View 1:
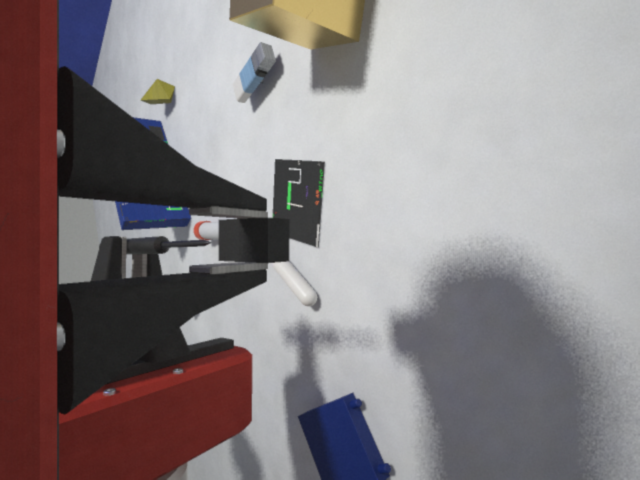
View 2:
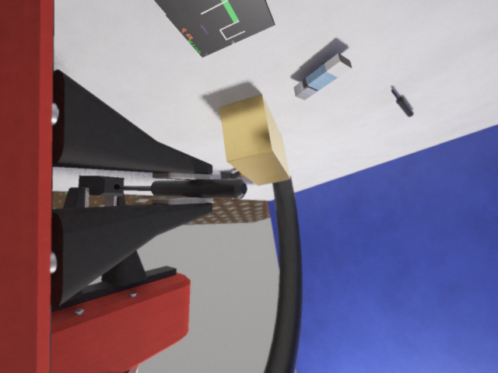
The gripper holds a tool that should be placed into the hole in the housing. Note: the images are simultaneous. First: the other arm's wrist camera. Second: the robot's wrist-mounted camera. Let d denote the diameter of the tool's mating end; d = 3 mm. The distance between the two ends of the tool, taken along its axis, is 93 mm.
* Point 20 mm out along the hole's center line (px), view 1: (194,235)
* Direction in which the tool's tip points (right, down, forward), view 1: [0.83, -0.03, -0.56]
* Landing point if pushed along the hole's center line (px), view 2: (112,187)
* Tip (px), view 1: (210,242)
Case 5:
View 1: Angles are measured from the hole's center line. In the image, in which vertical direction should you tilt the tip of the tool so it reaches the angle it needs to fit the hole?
Down
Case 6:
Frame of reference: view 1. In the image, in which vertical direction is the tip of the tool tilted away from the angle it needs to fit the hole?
Up
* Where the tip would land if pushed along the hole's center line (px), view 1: (225,242)
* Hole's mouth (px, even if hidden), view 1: (226,235)
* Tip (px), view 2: (120,188)
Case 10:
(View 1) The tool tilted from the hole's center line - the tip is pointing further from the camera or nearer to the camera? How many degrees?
Nearer, 2 degrees
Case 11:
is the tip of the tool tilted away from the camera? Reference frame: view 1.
no
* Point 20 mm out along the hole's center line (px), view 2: (136,188)
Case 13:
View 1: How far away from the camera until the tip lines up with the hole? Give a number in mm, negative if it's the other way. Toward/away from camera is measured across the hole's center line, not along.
0.6
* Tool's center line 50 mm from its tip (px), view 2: (174,188)
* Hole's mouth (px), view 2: (116,187)
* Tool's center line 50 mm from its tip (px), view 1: (146,245)
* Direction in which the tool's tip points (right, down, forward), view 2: [-0.82, 0.00, 0.57]
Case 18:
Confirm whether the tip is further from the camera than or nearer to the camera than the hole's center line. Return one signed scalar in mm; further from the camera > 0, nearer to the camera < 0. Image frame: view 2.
-3.0
